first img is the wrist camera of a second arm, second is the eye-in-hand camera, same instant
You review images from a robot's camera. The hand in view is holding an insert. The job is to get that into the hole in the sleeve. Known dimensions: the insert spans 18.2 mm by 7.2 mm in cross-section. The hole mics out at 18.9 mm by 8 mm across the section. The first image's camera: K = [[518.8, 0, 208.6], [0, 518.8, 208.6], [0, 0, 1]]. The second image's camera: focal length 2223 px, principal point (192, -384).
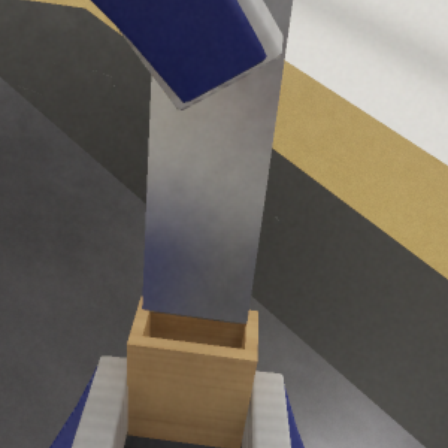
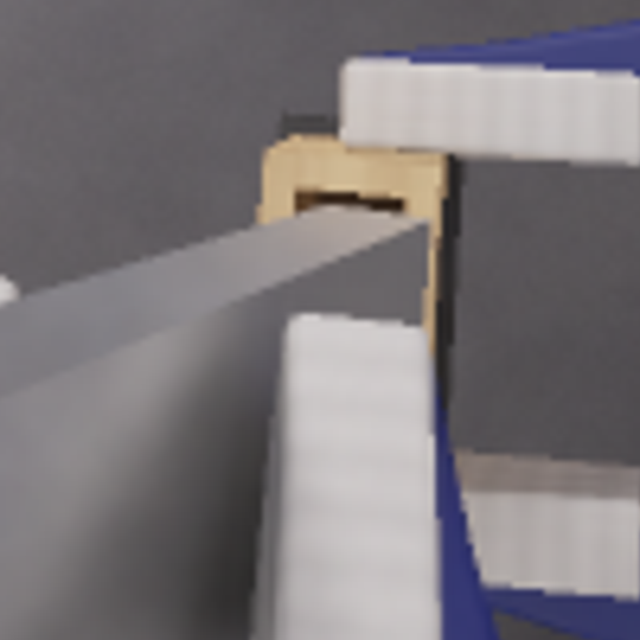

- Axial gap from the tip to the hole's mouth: 6.7 mm
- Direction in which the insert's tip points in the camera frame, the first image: [-0.09, 0.91, 0.41]
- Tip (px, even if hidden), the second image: (371, 347)
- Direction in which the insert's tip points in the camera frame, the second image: [0.28, 0.18, 0.94]
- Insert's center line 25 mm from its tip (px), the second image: (284, 403)
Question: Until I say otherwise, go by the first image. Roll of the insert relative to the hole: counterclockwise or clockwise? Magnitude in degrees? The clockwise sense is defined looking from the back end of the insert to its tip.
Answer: Clockwise, 2°
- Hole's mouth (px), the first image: (196, 326)
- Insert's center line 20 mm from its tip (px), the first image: (205, 208)
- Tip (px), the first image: (196, 310)
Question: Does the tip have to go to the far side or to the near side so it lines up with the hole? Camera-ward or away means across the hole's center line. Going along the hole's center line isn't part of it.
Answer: Far side
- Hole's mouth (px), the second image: (340, 329)
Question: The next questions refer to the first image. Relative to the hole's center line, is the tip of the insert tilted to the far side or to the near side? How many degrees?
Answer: Near side, 9°
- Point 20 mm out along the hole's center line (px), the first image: (204, 242)
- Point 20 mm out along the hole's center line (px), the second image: (321, 370)
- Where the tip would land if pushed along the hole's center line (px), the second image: (375, 334)
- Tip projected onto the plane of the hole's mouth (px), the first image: (193, 336)
